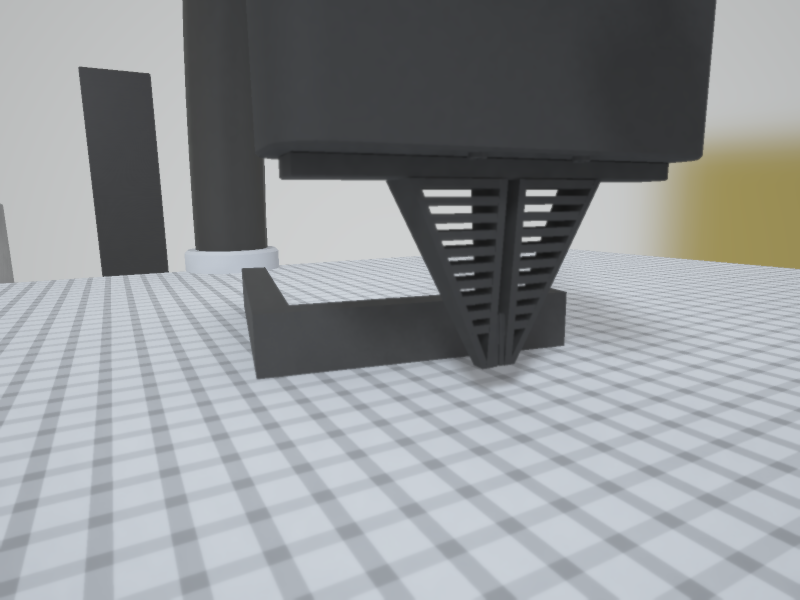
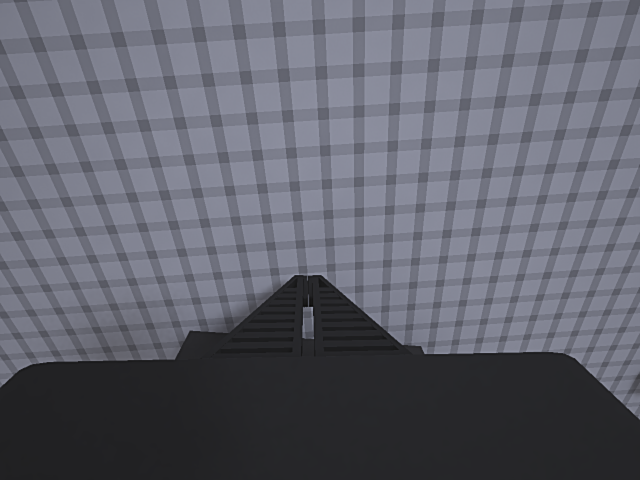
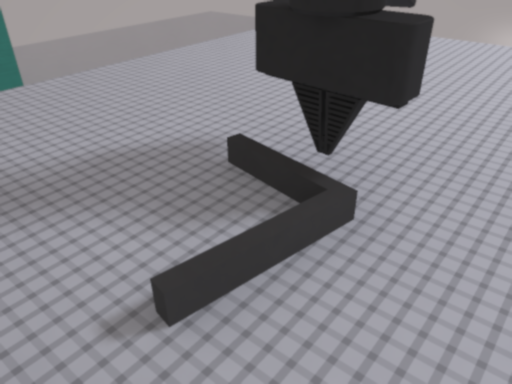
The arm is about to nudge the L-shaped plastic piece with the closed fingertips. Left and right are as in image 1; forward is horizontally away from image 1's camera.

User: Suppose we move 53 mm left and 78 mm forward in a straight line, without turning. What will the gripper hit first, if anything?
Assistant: The L-shaped plastic piece
